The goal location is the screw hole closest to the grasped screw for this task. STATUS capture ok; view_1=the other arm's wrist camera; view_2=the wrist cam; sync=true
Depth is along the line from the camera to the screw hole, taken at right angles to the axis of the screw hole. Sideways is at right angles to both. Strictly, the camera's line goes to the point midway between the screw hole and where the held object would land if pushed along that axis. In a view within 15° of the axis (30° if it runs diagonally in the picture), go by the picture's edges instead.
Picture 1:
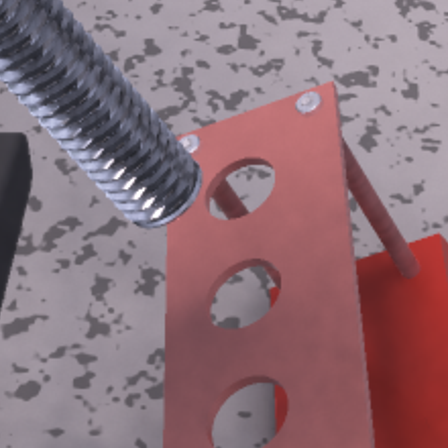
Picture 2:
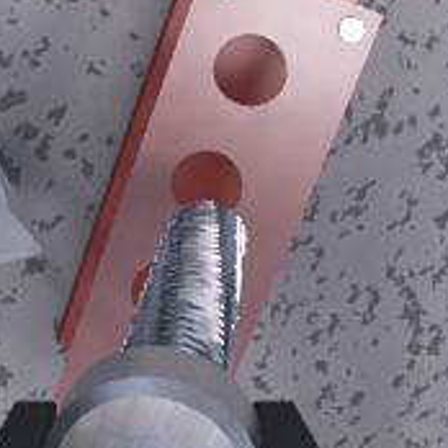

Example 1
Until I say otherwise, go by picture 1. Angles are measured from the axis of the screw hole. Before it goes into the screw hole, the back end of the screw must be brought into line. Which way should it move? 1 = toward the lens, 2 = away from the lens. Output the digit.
1

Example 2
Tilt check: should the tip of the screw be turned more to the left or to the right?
left

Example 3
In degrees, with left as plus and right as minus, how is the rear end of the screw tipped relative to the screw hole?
+3.1°

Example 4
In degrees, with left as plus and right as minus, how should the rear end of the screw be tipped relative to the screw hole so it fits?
-3.1°

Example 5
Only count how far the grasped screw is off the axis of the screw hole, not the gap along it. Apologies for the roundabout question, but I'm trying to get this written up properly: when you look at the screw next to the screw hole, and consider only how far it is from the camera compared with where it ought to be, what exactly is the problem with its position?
It's too close to the camera

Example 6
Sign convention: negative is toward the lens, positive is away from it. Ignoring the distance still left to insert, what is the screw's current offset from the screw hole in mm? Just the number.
-2
